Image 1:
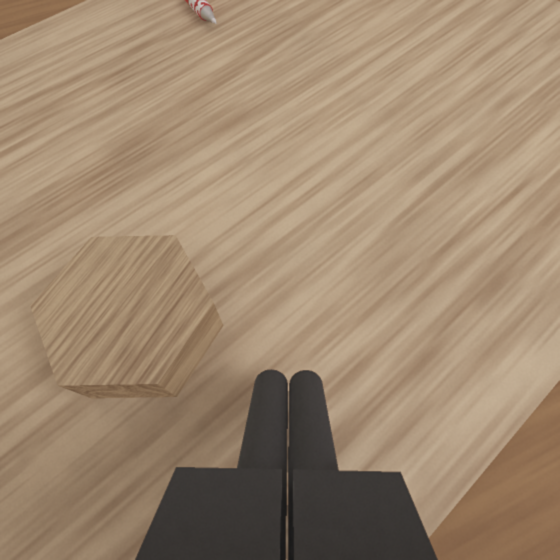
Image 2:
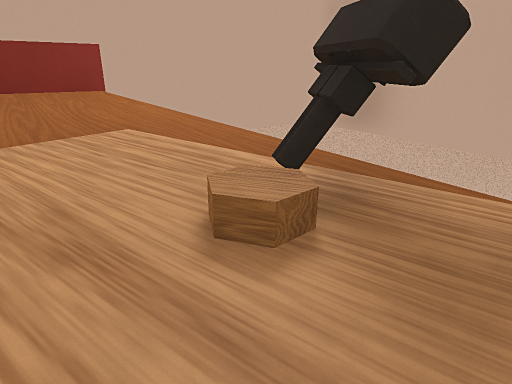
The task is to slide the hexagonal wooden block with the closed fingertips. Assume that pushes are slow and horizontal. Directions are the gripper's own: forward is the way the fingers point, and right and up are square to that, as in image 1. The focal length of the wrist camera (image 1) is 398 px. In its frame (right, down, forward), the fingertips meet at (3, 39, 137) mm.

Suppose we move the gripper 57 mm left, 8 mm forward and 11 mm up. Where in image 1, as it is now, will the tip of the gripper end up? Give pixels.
(131, 353)

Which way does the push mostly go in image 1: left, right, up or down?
left

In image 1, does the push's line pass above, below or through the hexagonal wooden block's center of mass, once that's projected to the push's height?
Below it

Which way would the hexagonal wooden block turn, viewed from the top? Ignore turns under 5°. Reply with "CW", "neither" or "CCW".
CW
